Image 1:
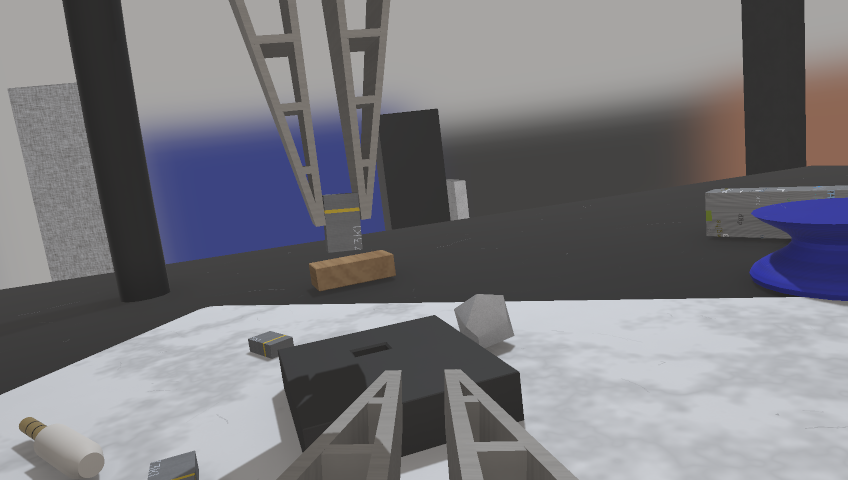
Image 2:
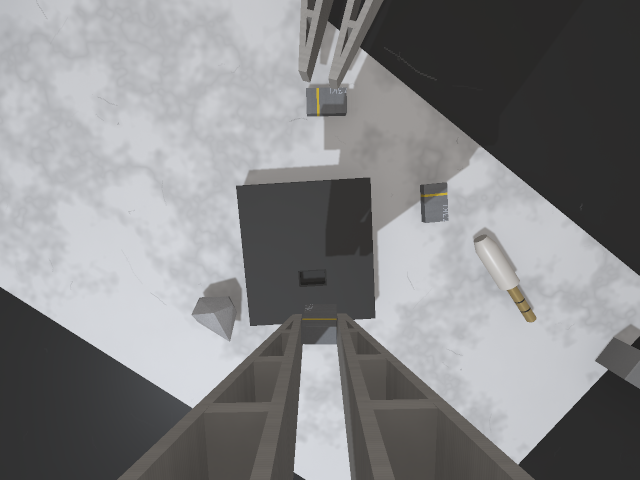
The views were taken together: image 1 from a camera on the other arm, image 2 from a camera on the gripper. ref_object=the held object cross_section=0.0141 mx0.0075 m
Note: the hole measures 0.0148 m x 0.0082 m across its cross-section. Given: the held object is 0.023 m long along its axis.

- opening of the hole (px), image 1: [370, 349]
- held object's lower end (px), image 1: [344, 250]
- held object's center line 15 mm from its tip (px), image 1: [341, 214]
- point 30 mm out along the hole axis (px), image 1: [361, 280]
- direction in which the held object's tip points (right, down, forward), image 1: [0.07, 0.99, 0.12]
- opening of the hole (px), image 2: [312, 278]
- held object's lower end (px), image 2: [321, 311]
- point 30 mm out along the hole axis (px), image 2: [311, 294]
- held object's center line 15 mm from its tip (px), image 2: [319, 326]
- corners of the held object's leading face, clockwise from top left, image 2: [306, 303], [336, 303], [336, 319], [306, 318]
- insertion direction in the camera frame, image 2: [-0.01, -0.16, 0.99]
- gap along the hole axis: 43.4 mm
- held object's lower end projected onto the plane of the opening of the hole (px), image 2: [320, 283]
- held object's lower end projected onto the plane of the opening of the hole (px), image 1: [358, 349]
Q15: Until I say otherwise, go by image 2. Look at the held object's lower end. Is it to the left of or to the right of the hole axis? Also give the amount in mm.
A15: right, 4.7 mm
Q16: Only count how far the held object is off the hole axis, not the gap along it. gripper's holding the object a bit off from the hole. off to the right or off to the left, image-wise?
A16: to the right
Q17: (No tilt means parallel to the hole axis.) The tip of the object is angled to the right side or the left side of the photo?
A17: It is angled to the right side.
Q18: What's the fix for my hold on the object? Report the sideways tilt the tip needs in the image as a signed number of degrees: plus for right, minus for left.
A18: -3°
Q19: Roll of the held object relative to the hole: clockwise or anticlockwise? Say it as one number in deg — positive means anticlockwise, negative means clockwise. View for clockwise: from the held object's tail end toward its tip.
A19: -3
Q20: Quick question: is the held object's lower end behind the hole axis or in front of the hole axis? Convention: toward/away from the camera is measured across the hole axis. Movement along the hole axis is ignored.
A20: behind
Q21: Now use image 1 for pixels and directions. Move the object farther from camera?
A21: No
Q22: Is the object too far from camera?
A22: Yes
